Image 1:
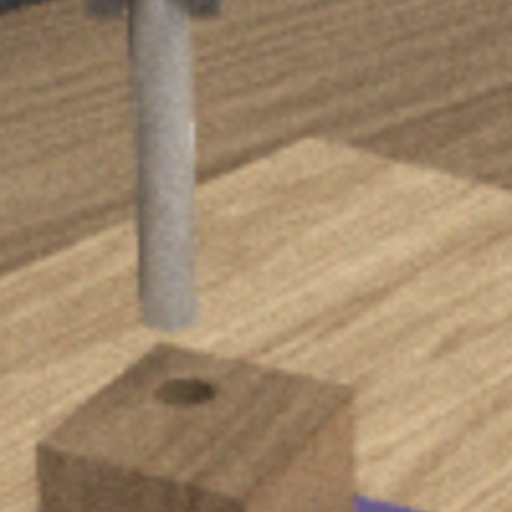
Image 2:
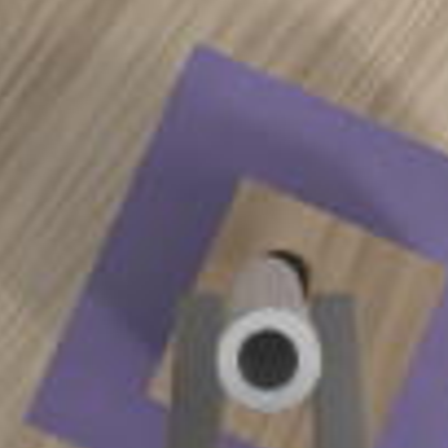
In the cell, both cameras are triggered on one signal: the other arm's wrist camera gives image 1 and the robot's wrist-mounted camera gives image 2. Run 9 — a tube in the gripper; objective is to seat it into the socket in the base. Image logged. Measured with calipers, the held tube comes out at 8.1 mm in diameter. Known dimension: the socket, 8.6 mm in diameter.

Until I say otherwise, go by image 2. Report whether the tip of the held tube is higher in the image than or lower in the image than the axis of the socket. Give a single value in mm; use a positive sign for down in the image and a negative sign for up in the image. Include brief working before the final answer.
Tip at (267, 287), socket at (279, 280)
Gap along the axis ≈ 11.1 mm
Pushed straight in, it lands at (267, 281)
Its miss has a component of 0.8 px down in the image
Scale that way ≈ 7.24 px/mm
Offset = 0.8 / 7.24 = 0.1 mm
So: 0.1
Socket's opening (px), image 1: (183, 389)
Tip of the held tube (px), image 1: (169, 318)
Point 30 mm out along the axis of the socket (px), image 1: (177, 191)
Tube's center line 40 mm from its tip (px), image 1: (159, 41)
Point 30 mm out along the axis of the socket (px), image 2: (281, 298)
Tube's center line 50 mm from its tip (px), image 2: (267, 327)
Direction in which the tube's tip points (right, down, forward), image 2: [0.00, 0.09, 1.00]
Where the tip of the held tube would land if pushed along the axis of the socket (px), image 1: (172, 389)
